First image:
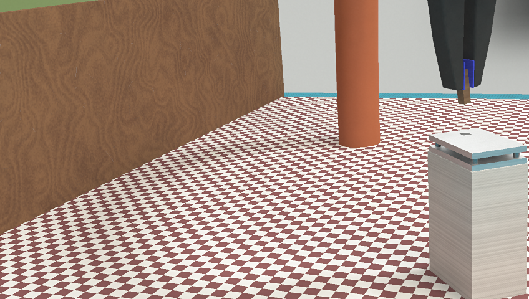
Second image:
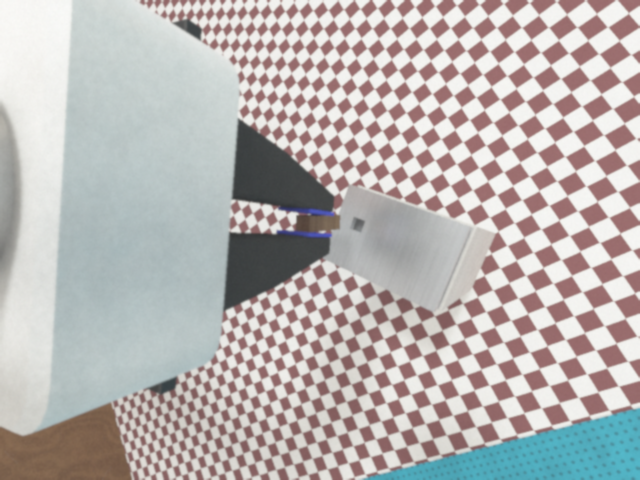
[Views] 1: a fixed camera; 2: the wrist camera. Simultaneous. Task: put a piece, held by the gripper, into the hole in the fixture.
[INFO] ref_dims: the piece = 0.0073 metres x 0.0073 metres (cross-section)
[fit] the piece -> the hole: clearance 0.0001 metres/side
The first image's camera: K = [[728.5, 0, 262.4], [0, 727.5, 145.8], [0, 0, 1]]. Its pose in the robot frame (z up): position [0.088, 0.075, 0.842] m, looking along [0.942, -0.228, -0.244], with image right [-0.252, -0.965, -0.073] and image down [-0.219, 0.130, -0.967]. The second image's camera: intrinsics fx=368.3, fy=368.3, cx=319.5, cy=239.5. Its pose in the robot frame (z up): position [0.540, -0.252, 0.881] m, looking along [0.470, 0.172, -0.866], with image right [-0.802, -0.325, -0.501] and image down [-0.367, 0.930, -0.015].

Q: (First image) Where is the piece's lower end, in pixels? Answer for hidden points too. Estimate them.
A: (464, 103)
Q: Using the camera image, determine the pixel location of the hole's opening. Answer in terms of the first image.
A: (465, 133)
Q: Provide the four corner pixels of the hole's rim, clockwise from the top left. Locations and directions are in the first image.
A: (459, 133), (467, 132), (471, 134), (463, 135)
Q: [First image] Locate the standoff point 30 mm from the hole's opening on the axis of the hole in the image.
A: (465, 99)
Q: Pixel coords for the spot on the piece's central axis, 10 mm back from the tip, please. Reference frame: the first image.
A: (463, 91)
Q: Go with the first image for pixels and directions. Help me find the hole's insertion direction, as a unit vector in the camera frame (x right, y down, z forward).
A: [0.07, 0.97, 0.24]
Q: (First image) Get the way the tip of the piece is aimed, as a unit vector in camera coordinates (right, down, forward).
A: [0.16, 0.95, 0.27]
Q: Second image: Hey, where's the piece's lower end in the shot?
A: (333, 221)
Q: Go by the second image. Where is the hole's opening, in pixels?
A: (357, 225)
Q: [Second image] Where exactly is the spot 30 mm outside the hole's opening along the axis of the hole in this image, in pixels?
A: (332, 222)
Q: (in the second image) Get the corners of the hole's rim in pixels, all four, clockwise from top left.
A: (353, 216), (365, 221), (360, 233), (349, 228)
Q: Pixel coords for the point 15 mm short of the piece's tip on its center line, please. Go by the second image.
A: (318, 222)
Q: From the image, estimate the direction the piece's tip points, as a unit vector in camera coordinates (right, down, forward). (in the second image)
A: [0.53, -0.08, 0.85]
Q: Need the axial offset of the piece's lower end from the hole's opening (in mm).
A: 26.4
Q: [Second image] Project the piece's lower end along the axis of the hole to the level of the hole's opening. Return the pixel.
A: (355, 224)
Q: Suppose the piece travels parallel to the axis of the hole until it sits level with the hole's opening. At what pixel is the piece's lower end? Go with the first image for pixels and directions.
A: (464, 133)
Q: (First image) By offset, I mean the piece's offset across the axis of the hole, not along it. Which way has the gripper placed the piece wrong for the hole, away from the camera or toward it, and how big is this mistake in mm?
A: Away from the camera, 1.1 mm.
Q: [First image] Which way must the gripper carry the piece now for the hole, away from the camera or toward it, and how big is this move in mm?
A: Toward the camera, 1.1 mm.
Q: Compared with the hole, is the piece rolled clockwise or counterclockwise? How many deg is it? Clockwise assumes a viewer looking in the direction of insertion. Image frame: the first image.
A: 16° counterclockwise
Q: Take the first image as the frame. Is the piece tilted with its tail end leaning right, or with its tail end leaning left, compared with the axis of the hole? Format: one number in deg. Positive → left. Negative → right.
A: +5
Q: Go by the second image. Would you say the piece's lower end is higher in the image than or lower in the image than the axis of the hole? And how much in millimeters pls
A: 0.3 mm higher
